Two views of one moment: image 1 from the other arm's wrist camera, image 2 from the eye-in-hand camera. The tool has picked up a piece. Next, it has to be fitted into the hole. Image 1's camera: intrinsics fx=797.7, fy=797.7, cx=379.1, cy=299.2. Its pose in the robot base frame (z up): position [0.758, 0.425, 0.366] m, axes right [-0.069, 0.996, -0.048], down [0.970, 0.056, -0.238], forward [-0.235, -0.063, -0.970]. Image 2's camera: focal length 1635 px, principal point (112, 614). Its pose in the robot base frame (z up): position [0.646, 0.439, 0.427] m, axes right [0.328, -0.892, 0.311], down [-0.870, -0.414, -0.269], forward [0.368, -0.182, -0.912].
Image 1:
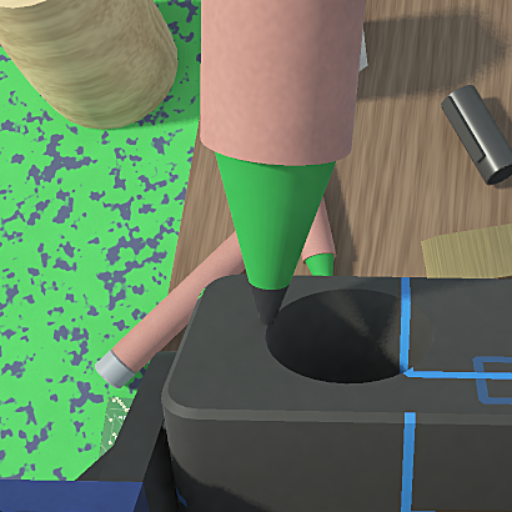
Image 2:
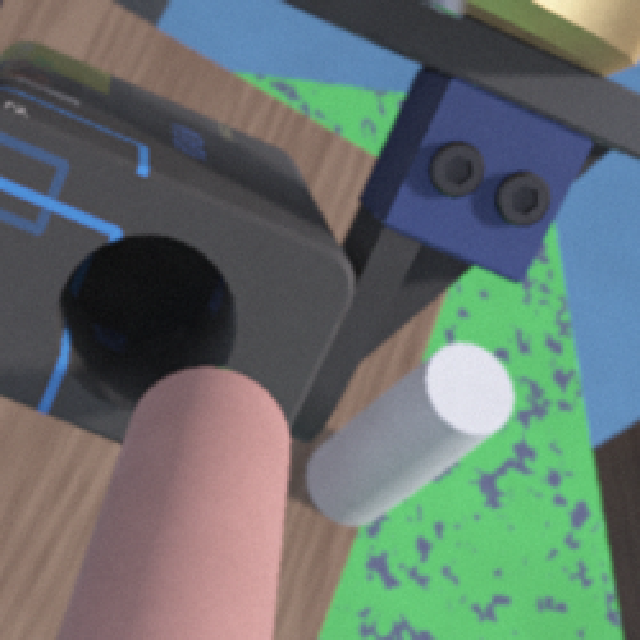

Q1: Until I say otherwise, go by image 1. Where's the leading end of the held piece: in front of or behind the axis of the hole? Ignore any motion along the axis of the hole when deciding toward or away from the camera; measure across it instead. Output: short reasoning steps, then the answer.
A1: Image 1: leading end at (267, 321), hole at (350, 332)
Image 2: leading end at (223, 372), hole at (146, 325)
Let g be the gap along the axis, d the offset away from image 1's camera, and s the offset to the right in image 1
s ≈ -9.7 mm
In image 1 it looks 1.3 mm out along the axis: 0.83 g + 0.56 d + 0.03 s = 1.3
In image 2 it looks 5.4 mm out along the axis: 0.26 g + 0.91 d - 0.31 s = 5.4
Solving: g = 0.2 mm, d = 2.6 mm
Final answer: Behind
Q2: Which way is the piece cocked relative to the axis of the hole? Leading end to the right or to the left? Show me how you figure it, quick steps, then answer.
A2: Leading end at (267, 321)
30 mm back along its center line: (280, 64)
If it were straight, that would be at (249, 68)
The difference has a component of 30.8 px to the right
At about 10.02 px/mm, that's 30.8 / 10.02 = 3.1 mm
Its tail end leans asin(3.1 / 30) = 6° that way, so its leading end points to the left
Final answer: Left
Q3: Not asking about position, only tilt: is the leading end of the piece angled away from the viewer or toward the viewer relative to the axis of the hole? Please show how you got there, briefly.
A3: If it were straight, the piece would be seen about 57° from end-on
It's seen about 61° from end-on
Its tail end leans 61 - 57 = 4° away from the viewer, so its leading end points toward the viewer
Final answer: Toward
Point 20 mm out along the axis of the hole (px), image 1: (349, 172)
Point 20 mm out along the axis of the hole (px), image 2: (147, 378)
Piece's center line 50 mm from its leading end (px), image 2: (181, 571)
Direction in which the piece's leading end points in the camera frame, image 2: [0.13, -0.46, 0.88]
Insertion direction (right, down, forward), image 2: [0.01, -0.42, 0.91]
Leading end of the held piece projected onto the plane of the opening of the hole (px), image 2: (223, 371)
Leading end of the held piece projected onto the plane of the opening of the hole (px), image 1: (267, 323)
